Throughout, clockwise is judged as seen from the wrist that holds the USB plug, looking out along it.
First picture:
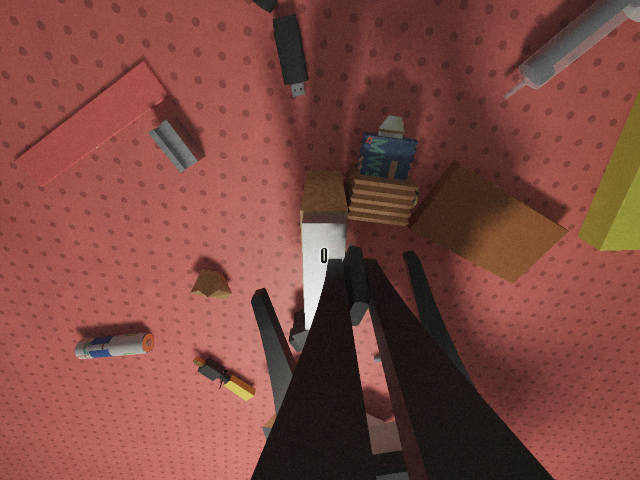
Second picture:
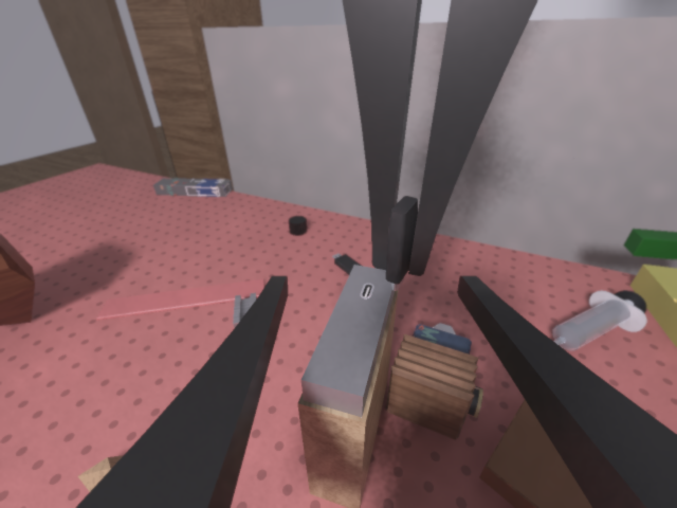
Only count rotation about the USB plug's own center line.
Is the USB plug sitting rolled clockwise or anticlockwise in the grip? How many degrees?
16 deg clockwise

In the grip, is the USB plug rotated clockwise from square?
Yes
